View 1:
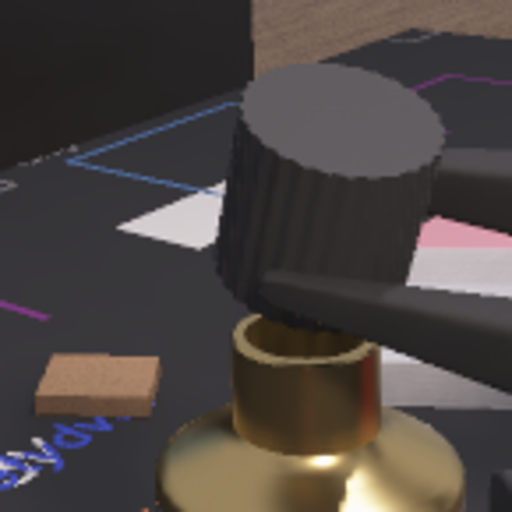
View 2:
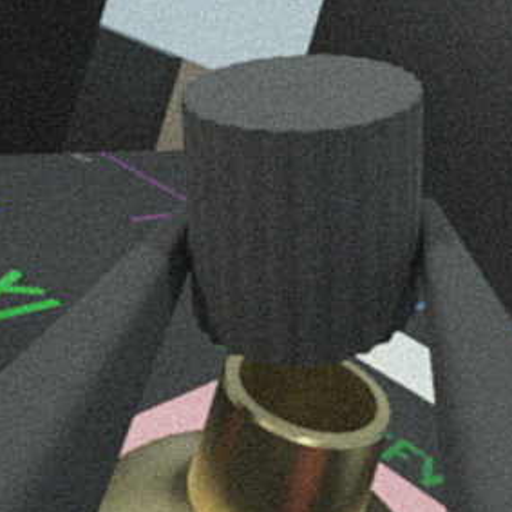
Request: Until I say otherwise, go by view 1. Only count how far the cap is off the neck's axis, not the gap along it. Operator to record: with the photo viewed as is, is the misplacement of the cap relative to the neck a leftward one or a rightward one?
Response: Rightward

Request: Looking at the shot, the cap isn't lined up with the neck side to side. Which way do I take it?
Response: Left

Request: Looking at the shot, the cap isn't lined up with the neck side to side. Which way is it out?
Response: Right

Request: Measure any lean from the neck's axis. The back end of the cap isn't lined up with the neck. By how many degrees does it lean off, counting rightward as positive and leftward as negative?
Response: +10°

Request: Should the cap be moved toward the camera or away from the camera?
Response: away from the camera

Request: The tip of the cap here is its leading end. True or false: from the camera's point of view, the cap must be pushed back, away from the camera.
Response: True

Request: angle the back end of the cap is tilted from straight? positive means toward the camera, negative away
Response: +18°

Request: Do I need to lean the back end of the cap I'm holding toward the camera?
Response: No.
